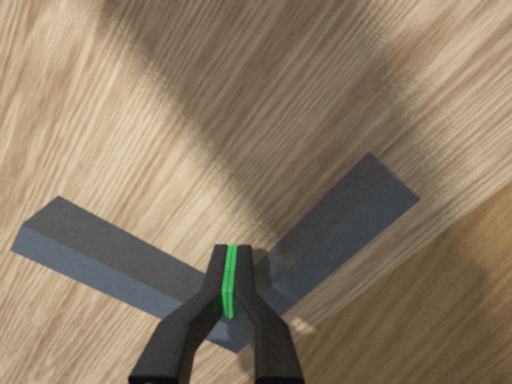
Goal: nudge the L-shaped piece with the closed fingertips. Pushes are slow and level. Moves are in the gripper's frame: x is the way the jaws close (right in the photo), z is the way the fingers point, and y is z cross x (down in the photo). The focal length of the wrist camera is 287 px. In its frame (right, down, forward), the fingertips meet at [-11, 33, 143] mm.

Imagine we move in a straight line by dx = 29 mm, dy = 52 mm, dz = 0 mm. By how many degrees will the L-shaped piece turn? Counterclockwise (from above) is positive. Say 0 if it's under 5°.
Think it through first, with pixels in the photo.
The push goes from [233, 257] to [283, 326].
In the photo, it goes mostly down.
The center of mass is at [223, 267].
The push's line passes right of the center of mass.
Pushing down, right of the center of mass, turns it clockwise.
Answer: -17

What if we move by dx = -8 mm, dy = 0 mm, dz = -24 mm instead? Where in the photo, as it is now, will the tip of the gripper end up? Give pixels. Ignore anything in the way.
[210, 295]

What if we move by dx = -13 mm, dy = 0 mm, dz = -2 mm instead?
[205, 259]

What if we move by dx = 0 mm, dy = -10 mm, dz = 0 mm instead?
[232, 242]

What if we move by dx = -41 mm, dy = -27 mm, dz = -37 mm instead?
[104, 267]
